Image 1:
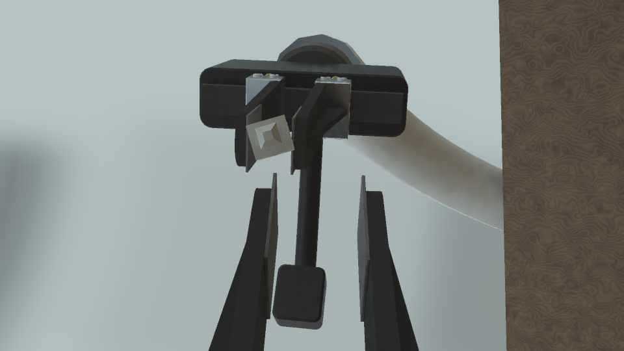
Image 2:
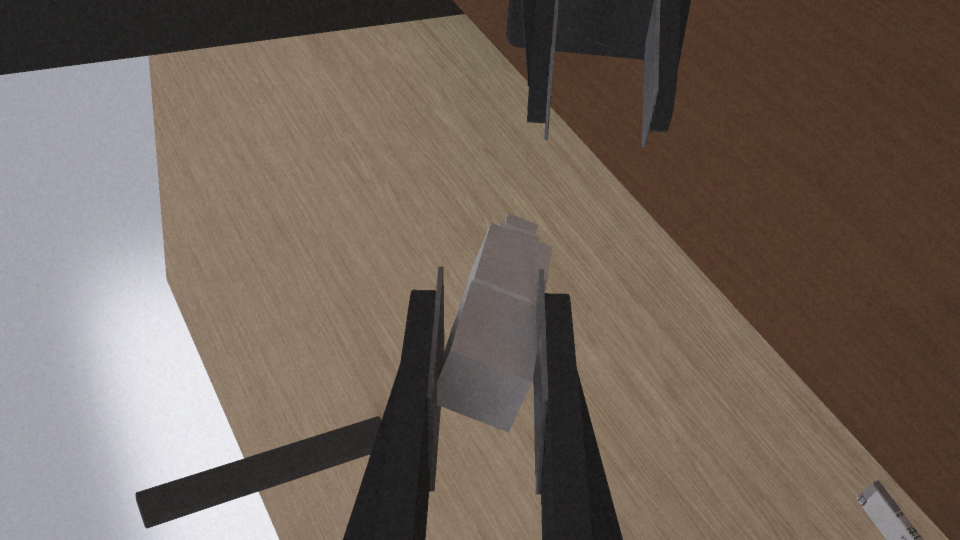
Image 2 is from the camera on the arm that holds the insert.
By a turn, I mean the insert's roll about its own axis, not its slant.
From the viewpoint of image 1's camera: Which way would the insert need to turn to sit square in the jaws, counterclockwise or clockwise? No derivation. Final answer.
clockwise
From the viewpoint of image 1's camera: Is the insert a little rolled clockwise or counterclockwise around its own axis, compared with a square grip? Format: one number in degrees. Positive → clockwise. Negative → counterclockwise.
-19
